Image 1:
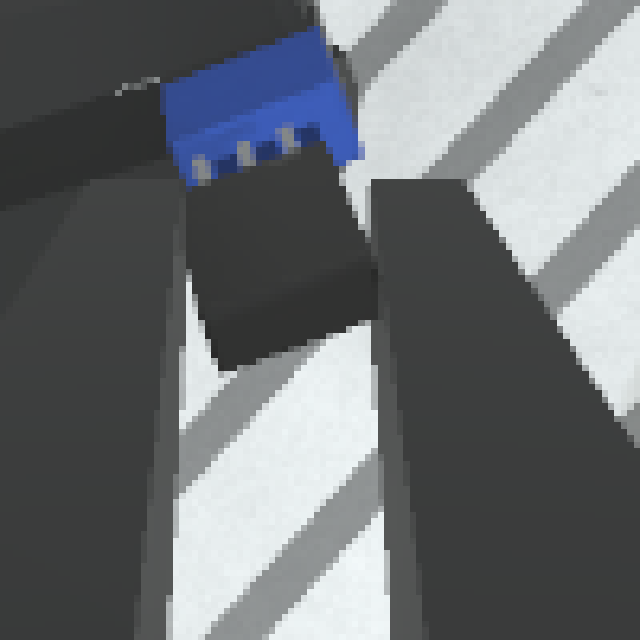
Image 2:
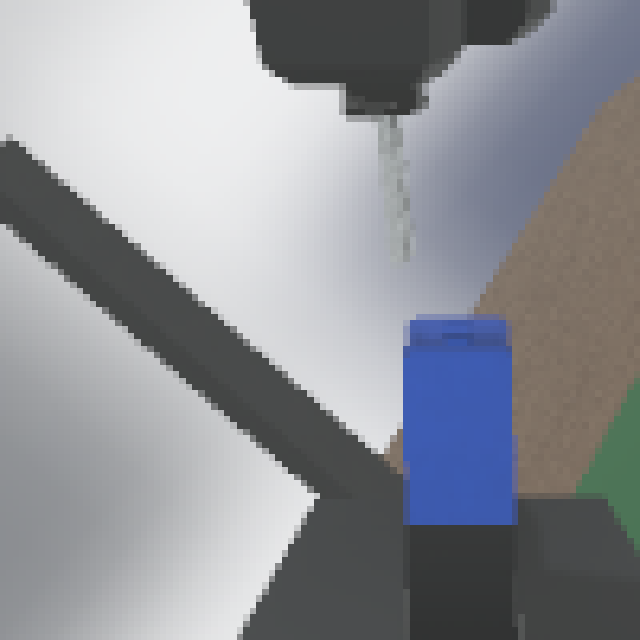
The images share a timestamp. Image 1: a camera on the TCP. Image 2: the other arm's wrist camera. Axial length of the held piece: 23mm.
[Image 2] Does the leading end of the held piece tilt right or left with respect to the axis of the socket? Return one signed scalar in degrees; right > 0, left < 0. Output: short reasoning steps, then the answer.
Leading end at (402, 261)
10 mm back along its center line: (382, 59)
If it were straight, that would be at (400, 59)
The difference has a component of 18.0 px left
At about 19.99 px/mm, that's 18.0 / 19.99 = 0.9 mm
Its tail end leans asin(0.9 / 10) = 5° that way, so its leading end points right
=> +5
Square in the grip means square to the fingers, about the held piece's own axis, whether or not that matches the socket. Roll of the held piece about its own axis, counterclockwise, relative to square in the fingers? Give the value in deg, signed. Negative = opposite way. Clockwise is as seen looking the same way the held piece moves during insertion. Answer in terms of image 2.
+18
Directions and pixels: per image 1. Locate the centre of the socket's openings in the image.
(267, 153)
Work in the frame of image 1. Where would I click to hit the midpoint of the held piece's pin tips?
(243, 148)
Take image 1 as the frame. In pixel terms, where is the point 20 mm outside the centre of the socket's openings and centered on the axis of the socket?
(307, 332)
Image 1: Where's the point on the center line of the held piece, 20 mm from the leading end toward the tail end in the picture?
(288, 291)
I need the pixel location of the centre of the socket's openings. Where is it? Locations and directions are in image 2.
(457, 332)
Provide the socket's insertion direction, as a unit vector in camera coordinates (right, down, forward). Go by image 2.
[0.01, 1.00, -0.05]
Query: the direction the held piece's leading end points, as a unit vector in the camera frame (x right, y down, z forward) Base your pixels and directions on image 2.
[0.10, 0.99, -0.11]
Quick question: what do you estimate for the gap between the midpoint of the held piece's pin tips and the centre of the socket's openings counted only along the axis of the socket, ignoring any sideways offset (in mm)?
3.7 mm
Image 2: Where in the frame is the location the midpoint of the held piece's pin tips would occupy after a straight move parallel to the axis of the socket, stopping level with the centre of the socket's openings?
(404, 336)
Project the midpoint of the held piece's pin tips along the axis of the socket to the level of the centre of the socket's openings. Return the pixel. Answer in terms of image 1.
(237, 119)
